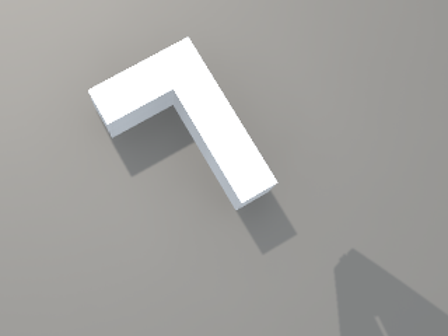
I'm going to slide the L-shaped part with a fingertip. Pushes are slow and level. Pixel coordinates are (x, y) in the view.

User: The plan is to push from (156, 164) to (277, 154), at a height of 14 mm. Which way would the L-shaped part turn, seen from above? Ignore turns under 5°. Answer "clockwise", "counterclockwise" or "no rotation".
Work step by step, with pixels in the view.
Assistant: In the view, it goes mostly right.
The center of mass is at (188, 116).
The push's line passes below the center of mass.
Pushing right, below the center of mass, turns it counterclockwise.
Answer: counterclockwise
